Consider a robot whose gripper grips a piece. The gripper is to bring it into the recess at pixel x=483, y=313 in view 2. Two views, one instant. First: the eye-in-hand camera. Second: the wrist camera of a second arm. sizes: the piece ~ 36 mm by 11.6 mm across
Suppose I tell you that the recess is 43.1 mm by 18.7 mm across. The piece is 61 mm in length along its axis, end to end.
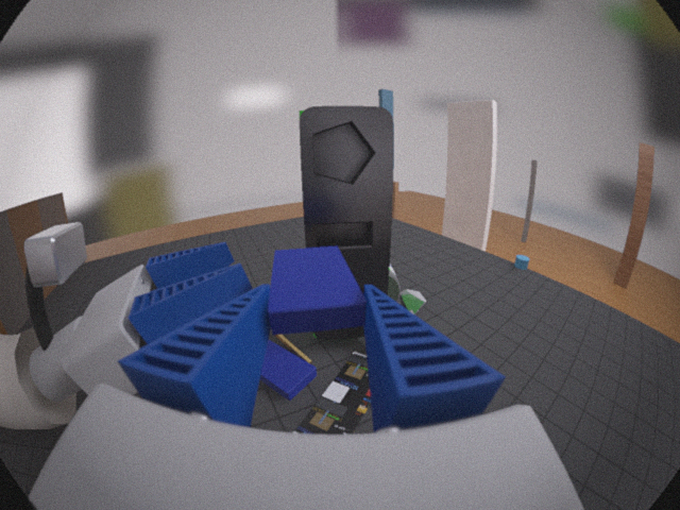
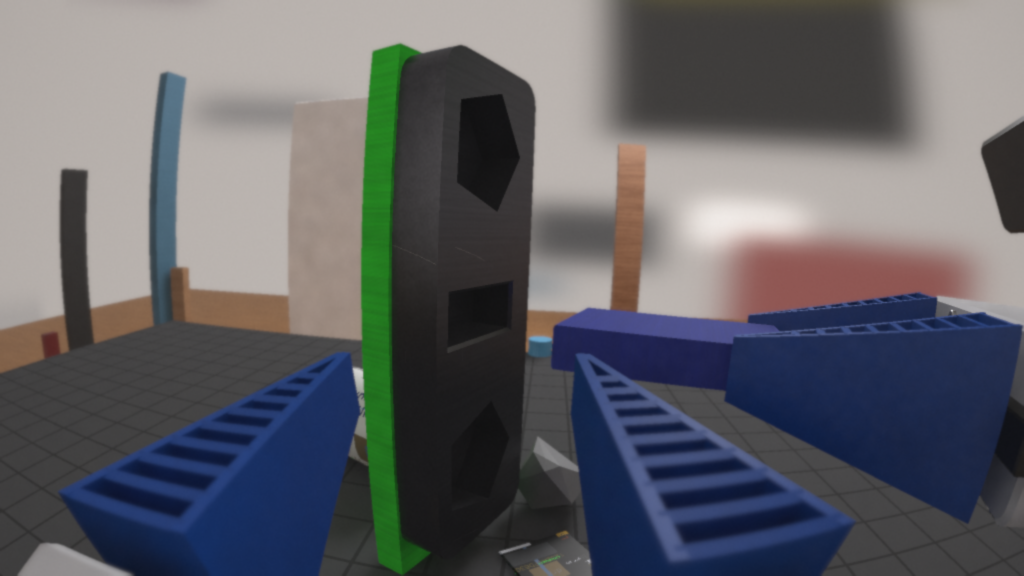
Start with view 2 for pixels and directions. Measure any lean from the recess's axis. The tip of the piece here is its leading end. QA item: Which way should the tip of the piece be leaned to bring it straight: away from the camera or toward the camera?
The tip should be leaned 6° away from the camera.
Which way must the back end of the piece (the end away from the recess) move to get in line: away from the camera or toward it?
Toward it
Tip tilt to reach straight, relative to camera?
6° away from the camera.
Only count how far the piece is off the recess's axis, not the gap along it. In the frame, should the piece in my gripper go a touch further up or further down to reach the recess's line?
up
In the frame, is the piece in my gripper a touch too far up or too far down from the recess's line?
down
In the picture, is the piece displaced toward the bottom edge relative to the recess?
Yes
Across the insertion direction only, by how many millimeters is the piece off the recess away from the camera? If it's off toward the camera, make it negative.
-26 mm
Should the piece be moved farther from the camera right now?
Yes
